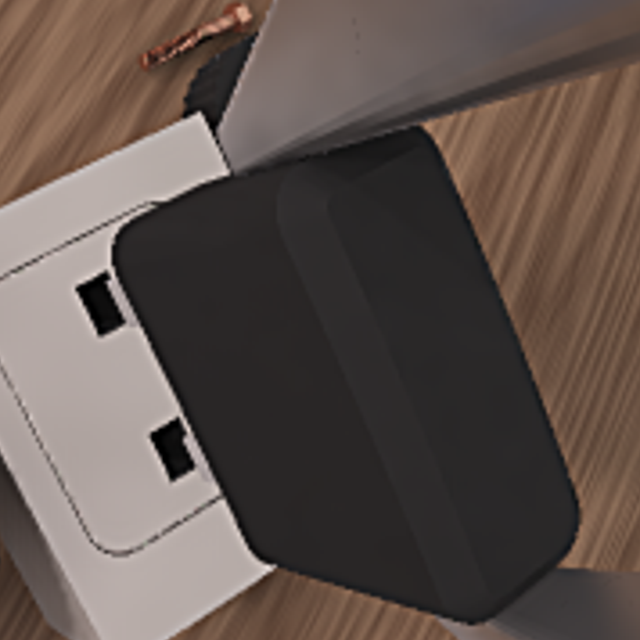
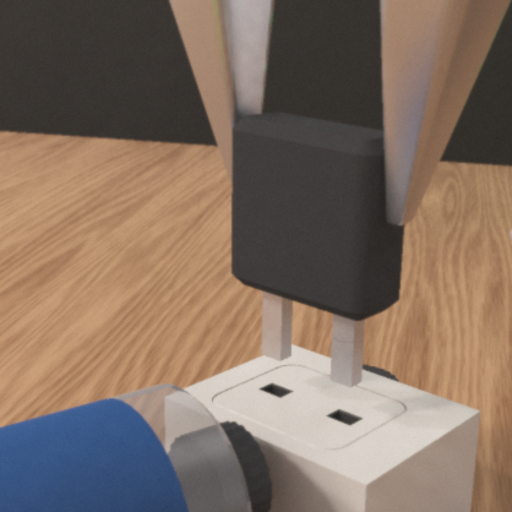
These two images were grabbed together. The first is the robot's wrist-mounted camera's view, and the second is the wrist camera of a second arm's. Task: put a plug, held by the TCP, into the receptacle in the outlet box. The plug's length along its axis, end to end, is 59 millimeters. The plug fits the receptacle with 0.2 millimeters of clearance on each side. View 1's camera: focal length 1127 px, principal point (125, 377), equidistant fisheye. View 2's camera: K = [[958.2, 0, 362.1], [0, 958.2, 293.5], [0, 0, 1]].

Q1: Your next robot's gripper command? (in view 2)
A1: It's lined up and straight, so guide it straight in.
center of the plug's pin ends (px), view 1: (167, 376)
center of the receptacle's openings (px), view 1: (140, 377)
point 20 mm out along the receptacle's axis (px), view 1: (205, 377)
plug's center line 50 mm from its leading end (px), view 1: (399, 377)
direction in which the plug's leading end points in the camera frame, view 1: [-0.37, 0.00, 0.93]
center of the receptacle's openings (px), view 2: (309, 403)
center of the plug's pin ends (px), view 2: (310, 369)
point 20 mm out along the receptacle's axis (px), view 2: (312, 327)
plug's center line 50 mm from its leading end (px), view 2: (317, 166)
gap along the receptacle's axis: 0.9 cm
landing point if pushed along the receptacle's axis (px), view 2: (309, 403)
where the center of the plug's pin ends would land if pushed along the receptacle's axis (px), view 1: (140, 376)
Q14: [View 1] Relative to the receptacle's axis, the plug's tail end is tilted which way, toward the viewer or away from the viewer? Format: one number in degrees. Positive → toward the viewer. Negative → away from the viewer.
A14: 0
